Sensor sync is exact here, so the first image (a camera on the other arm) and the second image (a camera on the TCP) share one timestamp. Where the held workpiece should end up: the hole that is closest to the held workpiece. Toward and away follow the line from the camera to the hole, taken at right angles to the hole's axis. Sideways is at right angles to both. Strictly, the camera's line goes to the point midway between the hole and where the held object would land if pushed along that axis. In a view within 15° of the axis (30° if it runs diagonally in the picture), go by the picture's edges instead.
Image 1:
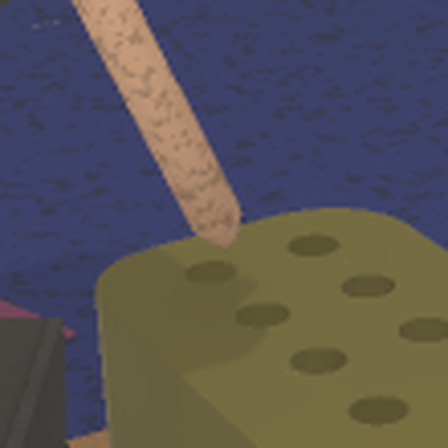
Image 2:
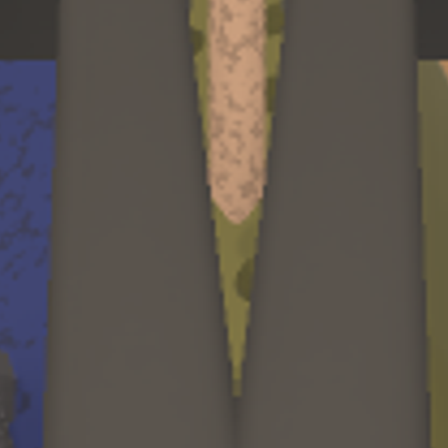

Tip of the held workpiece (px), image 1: [227, 240]
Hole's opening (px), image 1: [211, 272]
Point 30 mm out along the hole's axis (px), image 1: [193, 16]
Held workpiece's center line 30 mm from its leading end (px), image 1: [124, 39]
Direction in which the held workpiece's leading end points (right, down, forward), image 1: [0.31, 0.70, 0.64]
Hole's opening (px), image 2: [261, 275]
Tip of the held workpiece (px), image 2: [236, 216]
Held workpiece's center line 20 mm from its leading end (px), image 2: [236, 48]
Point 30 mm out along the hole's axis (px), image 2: [132, 65]
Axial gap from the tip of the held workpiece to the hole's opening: 5.0 mm
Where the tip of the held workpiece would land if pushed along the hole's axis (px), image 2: [256, 249]
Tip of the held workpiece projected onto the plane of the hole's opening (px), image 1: [230, 282]
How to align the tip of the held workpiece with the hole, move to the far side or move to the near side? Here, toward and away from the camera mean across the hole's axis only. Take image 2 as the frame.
Near side
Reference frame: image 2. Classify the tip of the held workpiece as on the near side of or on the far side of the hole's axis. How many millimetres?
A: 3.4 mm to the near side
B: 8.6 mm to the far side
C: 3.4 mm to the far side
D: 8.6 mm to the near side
C
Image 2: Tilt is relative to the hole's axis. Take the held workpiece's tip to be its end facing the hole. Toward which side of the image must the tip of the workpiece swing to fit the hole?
Right
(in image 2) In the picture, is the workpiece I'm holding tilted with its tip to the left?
Yes
